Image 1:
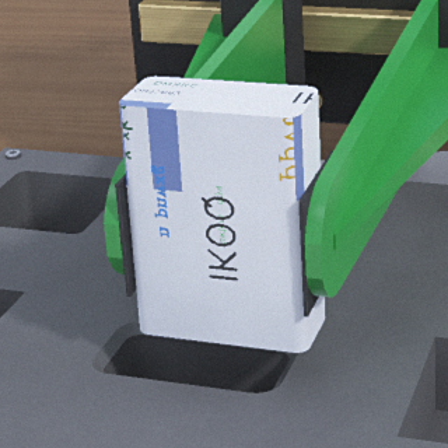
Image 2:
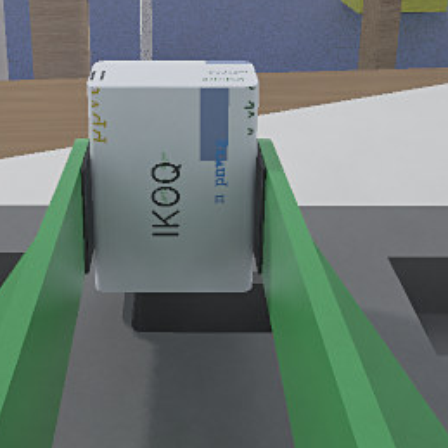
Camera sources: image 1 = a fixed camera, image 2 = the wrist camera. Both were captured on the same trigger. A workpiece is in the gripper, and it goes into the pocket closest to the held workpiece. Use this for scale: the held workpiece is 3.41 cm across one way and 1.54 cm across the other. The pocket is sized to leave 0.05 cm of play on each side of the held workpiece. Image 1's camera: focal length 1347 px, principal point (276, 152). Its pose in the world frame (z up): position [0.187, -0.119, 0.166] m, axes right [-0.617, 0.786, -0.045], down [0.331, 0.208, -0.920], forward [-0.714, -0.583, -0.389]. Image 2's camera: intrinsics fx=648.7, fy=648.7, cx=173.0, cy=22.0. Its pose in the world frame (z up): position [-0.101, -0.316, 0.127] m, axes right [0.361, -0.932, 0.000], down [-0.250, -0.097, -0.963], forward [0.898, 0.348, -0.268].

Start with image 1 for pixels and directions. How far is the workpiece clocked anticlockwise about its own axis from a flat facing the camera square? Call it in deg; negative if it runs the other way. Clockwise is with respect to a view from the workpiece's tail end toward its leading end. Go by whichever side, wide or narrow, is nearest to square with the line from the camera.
-20.5

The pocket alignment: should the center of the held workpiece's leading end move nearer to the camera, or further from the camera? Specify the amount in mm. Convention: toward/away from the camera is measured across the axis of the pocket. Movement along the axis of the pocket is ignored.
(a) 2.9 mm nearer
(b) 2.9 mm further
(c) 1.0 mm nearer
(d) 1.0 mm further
b

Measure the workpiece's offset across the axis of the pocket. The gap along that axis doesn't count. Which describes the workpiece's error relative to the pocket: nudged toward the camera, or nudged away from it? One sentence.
It's nudged toward the camera.

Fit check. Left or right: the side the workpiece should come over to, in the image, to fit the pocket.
Left

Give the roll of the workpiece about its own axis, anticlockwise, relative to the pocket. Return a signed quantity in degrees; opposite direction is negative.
0.3

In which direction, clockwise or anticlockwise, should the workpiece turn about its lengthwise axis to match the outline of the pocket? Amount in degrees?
0.3° clockwise

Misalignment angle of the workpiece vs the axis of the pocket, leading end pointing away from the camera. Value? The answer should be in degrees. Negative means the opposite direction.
0.0
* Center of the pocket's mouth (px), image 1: (195, 355)
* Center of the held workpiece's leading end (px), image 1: (232, 323)
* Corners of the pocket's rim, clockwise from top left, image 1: (130, 324), (292, 344), (267, 389), (97, 366)
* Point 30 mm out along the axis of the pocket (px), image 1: (185, 218)
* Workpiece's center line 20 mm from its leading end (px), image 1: (227, 231)
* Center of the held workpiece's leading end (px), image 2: (173, 270)
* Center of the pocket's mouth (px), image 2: (209, 300)
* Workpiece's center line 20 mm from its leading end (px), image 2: (173, 190)
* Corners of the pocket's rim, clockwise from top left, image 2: (135, 276), (280, 277), (292, 326), (130, 325)
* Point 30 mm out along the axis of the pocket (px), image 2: (211, 182)
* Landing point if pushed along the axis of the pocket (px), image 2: (173, 300)
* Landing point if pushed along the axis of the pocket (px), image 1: (235, 359)

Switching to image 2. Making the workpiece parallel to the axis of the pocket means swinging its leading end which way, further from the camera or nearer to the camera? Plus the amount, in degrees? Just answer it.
0.1° nearer

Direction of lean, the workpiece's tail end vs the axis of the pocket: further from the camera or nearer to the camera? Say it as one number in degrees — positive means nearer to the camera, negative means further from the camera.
0.1
